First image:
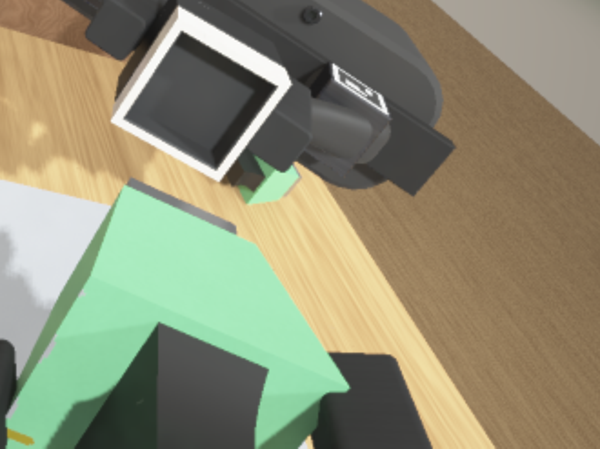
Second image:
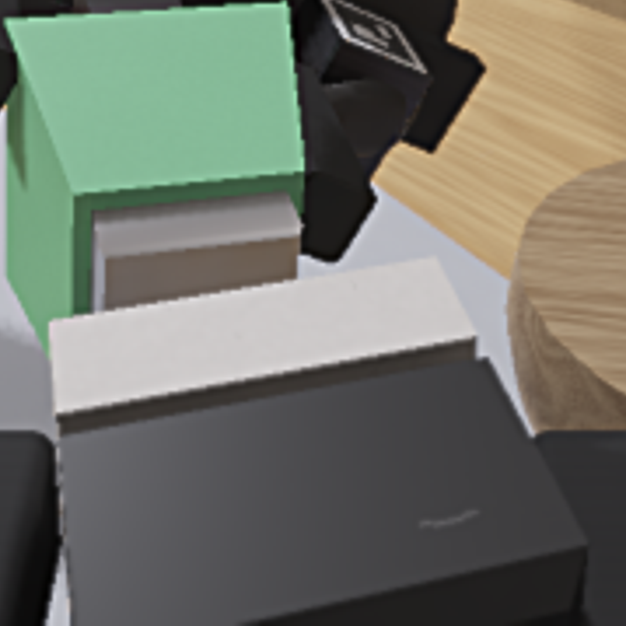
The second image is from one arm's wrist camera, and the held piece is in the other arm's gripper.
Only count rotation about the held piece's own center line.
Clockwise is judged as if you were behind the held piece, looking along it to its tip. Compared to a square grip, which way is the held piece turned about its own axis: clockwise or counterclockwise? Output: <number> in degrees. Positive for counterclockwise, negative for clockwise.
-26.9
